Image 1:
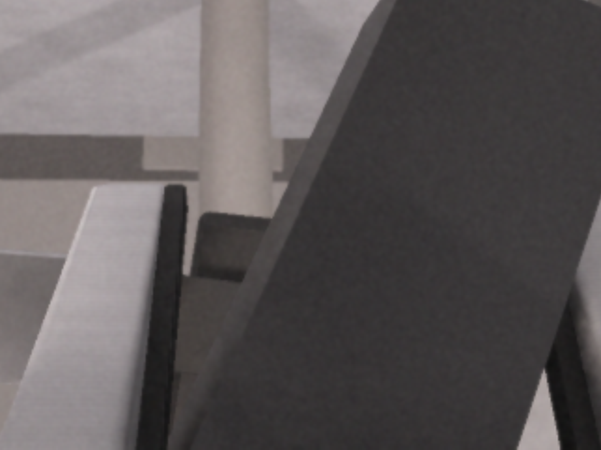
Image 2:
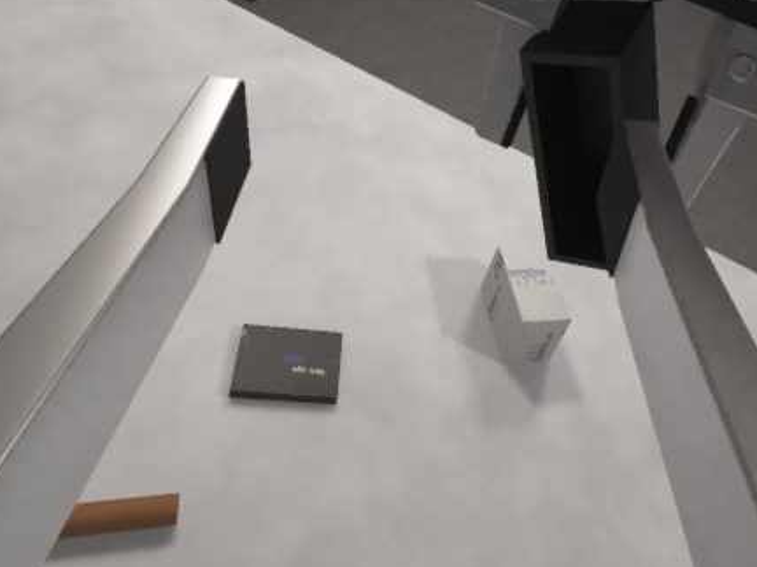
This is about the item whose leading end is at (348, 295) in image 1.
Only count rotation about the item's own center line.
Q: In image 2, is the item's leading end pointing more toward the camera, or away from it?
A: Toward

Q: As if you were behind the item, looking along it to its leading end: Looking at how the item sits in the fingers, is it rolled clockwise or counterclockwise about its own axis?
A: Clockwise

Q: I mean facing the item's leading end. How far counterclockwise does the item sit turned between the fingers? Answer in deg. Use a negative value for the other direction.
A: 25
